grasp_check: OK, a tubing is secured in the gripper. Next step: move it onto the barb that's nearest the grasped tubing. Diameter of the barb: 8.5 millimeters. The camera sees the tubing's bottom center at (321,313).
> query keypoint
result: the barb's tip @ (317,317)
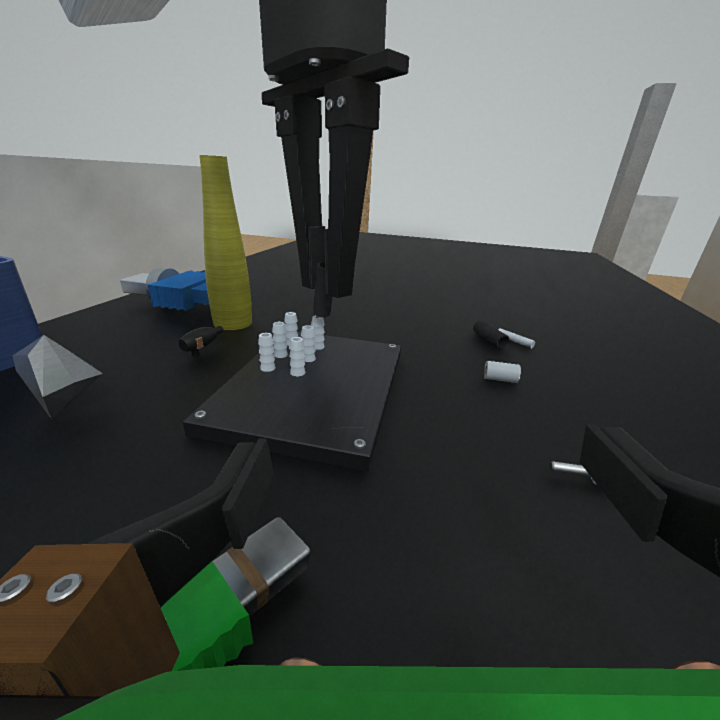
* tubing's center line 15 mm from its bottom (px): (324,291)
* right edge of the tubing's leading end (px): (330,314)
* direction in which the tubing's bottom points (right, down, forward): [-0.16, 0.80, 0.58]
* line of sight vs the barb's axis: 70°
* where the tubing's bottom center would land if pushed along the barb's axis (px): (321,319)
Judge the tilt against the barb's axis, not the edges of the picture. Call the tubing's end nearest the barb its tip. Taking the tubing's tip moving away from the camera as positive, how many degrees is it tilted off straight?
10°
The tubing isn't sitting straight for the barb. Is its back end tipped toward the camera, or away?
Toward
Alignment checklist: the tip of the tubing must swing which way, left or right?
right
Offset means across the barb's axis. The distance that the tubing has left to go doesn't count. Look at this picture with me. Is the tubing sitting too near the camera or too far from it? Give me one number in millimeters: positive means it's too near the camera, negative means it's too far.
+3.5 mm
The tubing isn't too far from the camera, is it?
No, it isn't.
